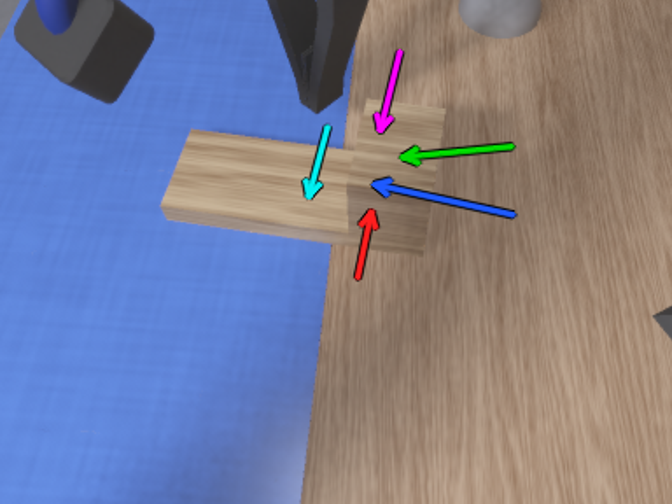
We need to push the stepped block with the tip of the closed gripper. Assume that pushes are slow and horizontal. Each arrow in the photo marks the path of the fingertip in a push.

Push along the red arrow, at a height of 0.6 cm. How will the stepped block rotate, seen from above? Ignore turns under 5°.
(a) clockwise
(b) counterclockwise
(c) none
b
